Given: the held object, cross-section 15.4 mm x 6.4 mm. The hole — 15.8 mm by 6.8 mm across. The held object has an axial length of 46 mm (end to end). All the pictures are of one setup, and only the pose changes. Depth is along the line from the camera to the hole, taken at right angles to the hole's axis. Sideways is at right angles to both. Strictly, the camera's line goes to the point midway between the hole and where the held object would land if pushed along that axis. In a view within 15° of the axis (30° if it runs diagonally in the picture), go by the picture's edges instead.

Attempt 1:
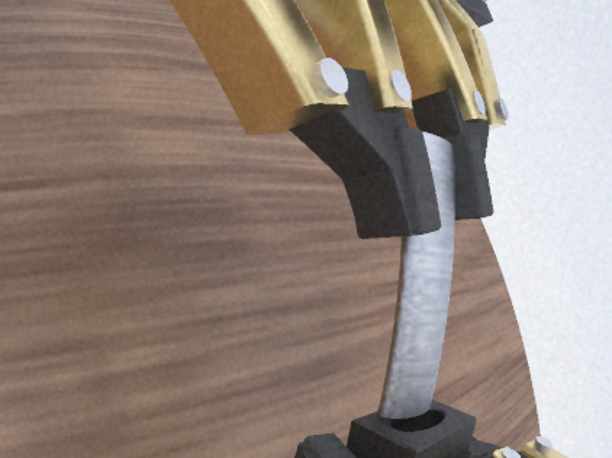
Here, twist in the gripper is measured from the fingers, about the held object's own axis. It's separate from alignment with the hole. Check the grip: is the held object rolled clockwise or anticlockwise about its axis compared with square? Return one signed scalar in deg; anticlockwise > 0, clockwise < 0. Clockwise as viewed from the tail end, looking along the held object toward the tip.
-2.1

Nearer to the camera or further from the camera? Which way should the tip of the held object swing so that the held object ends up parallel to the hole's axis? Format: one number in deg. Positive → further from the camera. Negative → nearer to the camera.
1.6

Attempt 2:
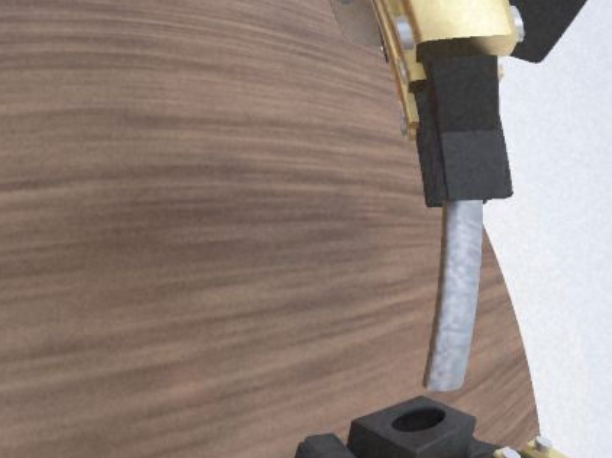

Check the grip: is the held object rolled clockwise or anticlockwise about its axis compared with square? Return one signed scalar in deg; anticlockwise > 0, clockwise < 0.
-28.9

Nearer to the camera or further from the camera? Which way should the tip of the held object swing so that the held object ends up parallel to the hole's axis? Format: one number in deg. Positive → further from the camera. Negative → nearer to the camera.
5.4

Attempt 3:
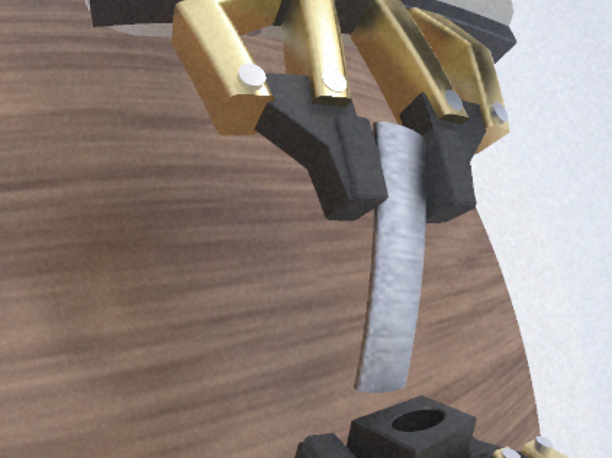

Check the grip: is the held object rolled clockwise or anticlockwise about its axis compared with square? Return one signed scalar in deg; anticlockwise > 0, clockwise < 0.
20.1

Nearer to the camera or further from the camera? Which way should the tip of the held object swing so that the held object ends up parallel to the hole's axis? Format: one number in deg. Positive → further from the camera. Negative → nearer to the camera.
3.0

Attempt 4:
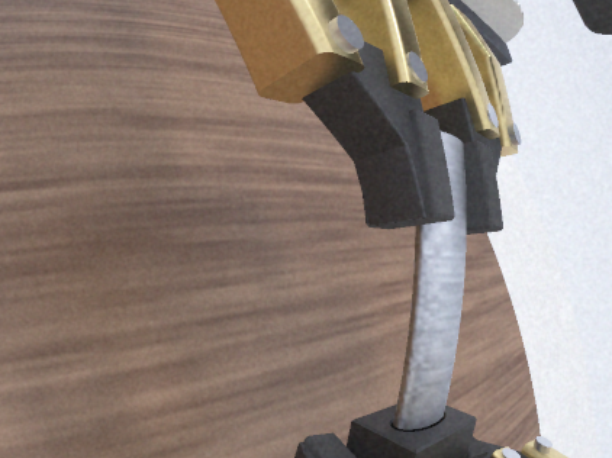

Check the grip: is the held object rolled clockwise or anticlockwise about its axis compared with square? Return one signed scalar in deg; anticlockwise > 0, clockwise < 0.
0.0

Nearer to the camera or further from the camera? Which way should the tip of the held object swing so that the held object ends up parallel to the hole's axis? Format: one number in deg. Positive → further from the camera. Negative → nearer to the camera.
0.0

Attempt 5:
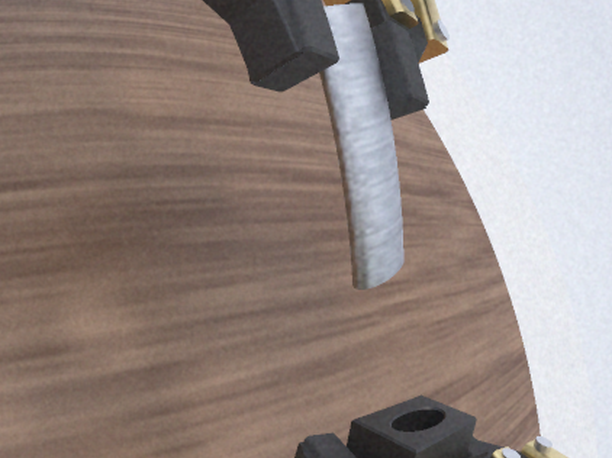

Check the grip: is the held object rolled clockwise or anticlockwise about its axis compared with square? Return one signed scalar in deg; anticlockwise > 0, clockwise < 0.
2.1

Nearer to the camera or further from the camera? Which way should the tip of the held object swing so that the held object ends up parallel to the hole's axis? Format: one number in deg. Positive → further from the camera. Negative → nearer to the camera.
-25.1

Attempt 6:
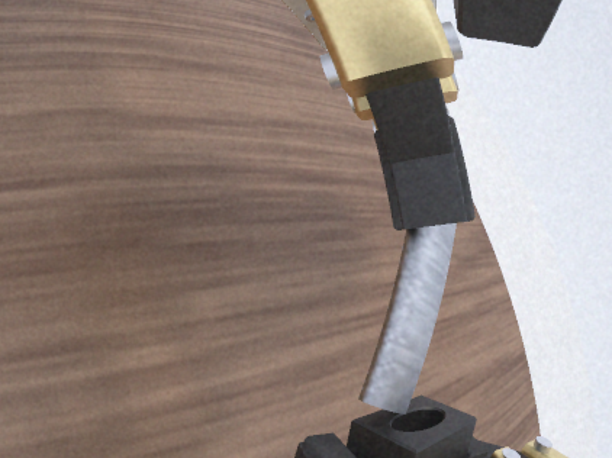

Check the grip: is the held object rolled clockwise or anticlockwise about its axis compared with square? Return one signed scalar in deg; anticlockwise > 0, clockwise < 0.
-27.0

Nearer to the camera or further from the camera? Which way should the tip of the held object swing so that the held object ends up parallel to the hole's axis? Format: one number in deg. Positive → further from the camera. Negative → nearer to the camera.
15.9

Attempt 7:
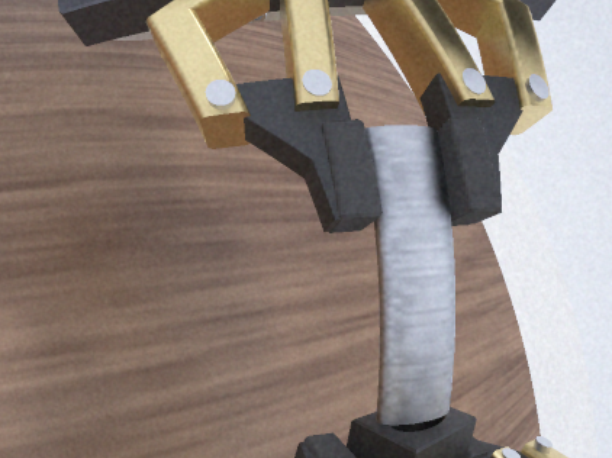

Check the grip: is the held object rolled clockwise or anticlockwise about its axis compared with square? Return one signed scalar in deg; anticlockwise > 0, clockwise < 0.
9.3

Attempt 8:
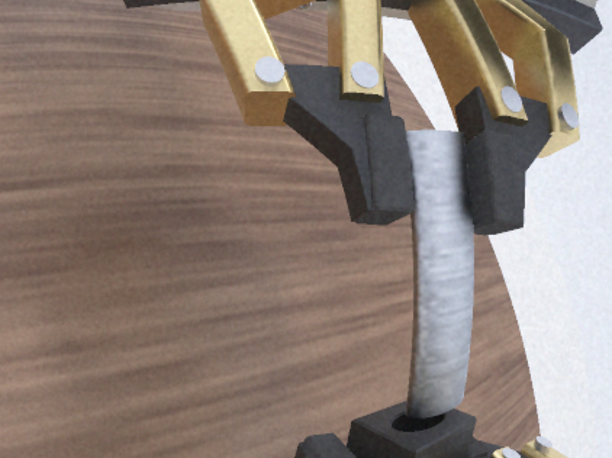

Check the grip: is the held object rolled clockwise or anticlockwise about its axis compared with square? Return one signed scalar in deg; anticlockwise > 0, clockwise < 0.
21.5

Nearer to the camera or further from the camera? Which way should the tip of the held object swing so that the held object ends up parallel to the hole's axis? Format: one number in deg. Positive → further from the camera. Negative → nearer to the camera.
-7.8
